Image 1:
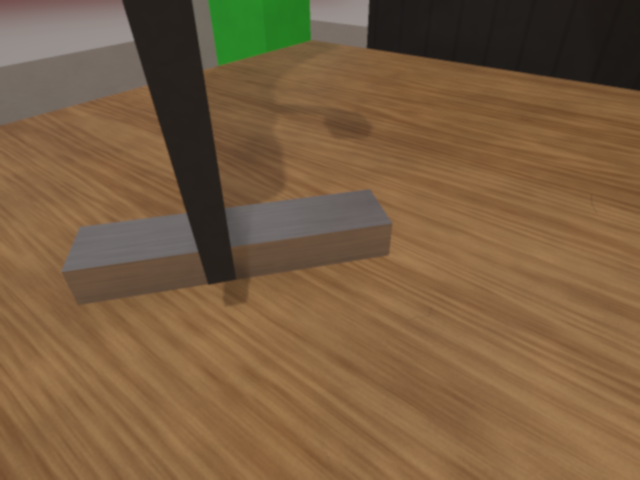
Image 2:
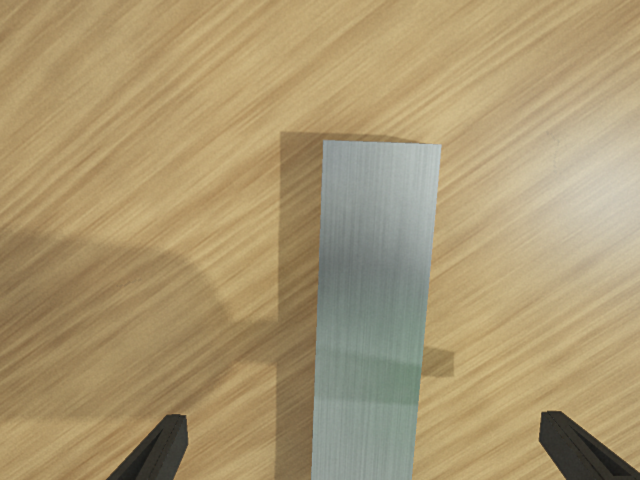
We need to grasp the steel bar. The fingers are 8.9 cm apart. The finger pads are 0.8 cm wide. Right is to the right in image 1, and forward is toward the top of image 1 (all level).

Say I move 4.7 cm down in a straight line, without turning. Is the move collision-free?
No
